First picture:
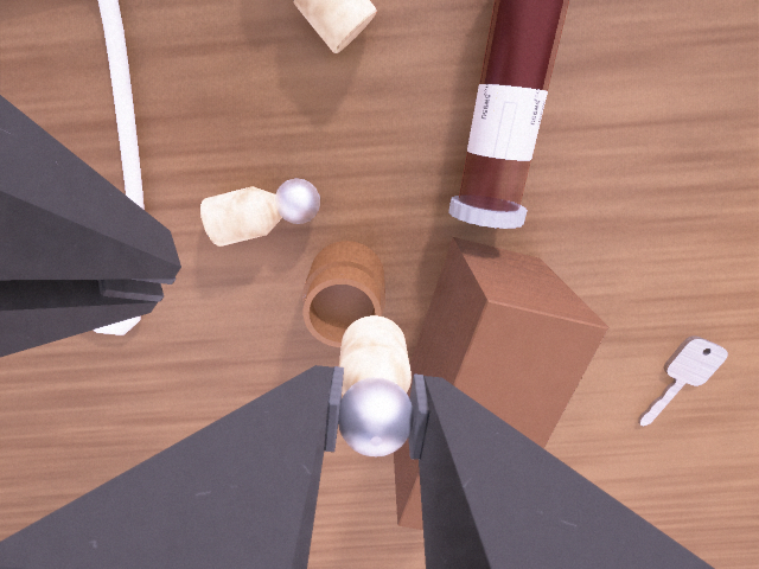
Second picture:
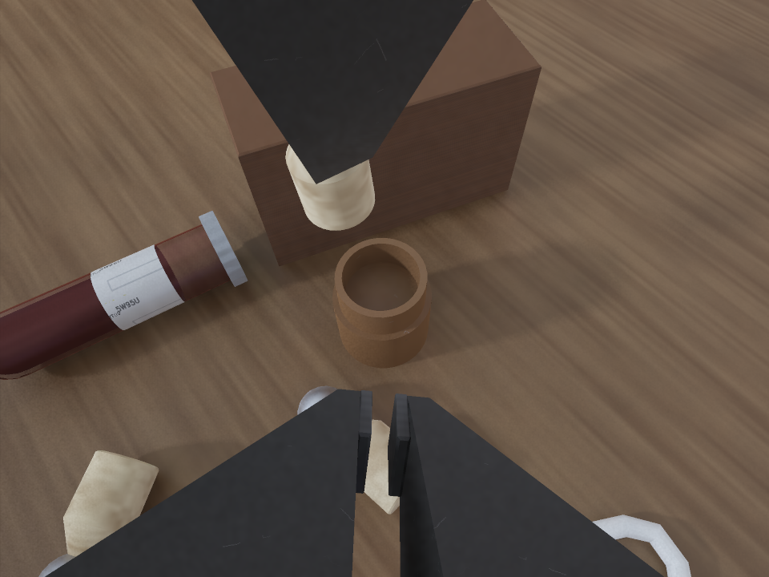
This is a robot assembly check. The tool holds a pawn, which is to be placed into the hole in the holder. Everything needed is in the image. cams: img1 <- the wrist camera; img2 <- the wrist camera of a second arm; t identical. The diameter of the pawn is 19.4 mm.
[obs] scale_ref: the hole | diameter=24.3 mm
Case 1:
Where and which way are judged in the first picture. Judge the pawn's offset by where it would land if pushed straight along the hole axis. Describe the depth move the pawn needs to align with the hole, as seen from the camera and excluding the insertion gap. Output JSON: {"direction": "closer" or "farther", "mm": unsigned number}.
{"direction": "farther", "mm": 5}

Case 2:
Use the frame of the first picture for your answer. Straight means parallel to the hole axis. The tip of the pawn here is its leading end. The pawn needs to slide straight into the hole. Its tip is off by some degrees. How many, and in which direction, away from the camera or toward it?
4 degrees, away from the camera.

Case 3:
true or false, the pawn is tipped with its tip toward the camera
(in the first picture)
false

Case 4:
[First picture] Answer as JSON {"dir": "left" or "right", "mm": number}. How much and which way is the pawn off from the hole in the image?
{"dir": "right", "mm": 11}

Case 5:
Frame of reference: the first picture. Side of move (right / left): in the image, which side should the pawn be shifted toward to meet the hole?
Left

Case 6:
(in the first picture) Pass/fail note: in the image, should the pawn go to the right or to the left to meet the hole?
To the left
